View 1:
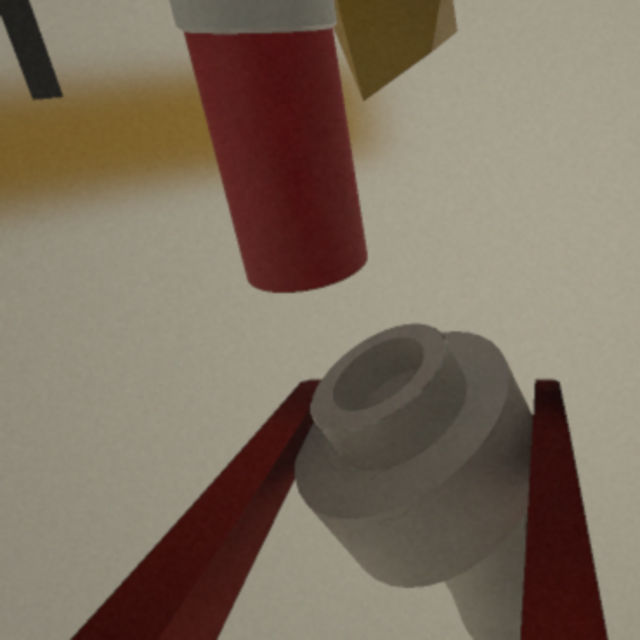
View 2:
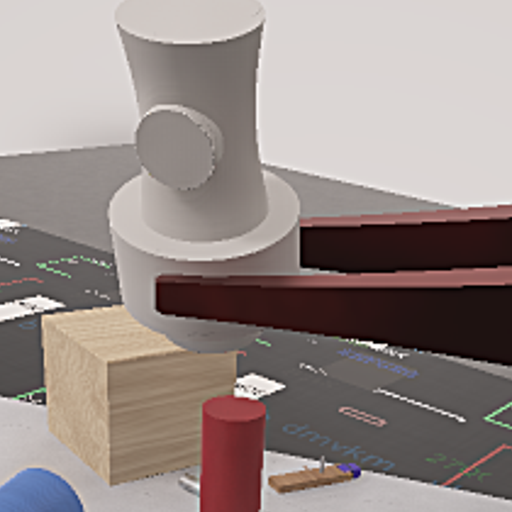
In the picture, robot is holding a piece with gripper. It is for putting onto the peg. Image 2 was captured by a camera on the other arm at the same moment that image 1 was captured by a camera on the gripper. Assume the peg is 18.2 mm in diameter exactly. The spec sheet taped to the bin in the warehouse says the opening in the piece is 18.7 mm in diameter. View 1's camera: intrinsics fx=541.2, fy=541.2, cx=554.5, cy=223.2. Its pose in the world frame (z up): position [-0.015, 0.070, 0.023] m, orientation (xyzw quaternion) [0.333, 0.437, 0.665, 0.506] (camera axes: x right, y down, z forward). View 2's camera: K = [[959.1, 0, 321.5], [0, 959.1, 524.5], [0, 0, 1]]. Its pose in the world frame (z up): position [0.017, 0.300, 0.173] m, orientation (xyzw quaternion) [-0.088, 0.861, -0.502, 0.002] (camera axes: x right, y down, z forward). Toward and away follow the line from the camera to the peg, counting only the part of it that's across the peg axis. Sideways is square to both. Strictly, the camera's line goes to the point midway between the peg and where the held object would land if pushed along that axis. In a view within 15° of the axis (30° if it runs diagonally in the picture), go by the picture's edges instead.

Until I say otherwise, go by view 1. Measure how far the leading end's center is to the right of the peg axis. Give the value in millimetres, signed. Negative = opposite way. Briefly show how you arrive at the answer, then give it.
Leading end at (379, 371), peg at (309, 264)
Gap along the axis ≈ 26.7 mm
Pushed straight on, it lands at (359, 246)
Its miss has a component of 52.0 px to the right
Scale that way ≈ 6.42 px/mm
Offset = 52.0 / 6.42 = 8.1 mm
Answer: 8.1
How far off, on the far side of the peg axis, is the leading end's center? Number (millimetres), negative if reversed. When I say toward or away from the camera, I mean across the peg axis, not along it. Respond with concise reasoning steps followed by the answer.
View 1: leading end at (379, 371), peg at (309, 264)
View 2: leading end at (213, 322), peg at (234, 407)
Let g be the gap along the axis, d the offset away from view 1's camera, and s the offset to the right in view 1
s ≈ 8.1 mm
In view 1 it looks 22.9 mm out along the axis: 0.91 g - 0.42 d + 0.02 s = 22.9
In view 2 it looks -6.3 mm across the axis (right is positive): -0.93 d - 0.36 s = -6.3
Solving: g = 26.7 mm, d = 3.6 mm
Answer: 3.6
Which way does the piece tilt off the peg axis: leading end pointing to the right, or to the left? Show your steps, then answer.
Leading end at (379, 371)
50 mm back along its center line: (475, 520)
If it were straight, that would be at (407, 547)
The difference has a component of 72.3 px to the right
At about 4.55 px/mm, that's 72.3 / 4.55 = 15.9 mm
Its back end leans asin(15.9 / 50) = 19° that way, so its leading end points to the left
Answer: Left
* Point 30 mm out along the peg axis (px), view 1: (338, 408)
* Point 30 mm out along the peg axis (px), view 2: (238, 304)
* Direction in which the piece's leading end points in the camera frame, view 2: [-0.02, 0.67, 0.75]
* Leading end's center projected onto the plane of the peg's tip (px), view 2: (211, 415)
